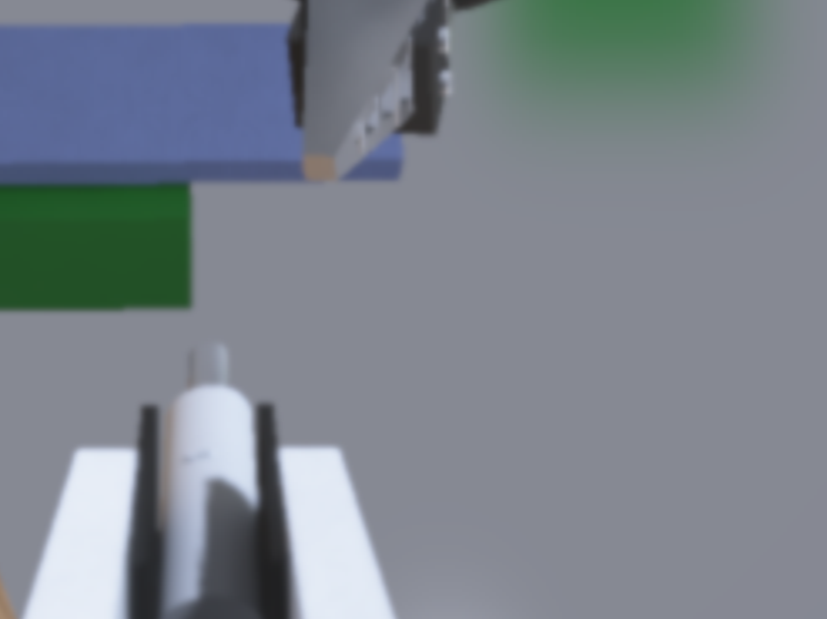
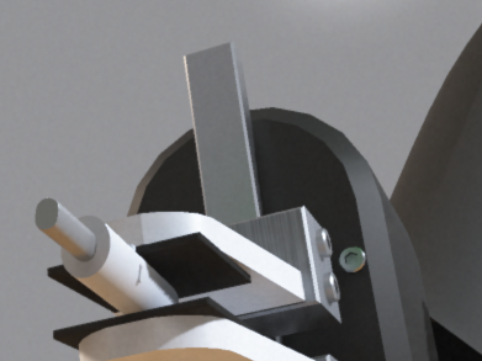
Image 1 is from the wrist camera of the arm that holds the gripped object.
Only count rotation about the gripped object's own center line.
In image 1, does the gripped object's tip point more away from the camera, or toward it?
Away
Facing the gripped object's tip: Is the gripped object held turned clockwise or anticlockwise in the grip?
Clockwise
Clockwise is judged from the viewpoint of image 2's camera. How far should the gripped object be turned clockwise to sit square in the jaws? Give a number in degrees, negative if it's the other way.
-13.1
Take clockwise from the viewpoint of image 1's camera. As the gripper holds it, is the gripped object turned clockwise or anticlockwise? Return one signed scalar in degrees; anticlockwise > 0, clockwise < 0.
13.1
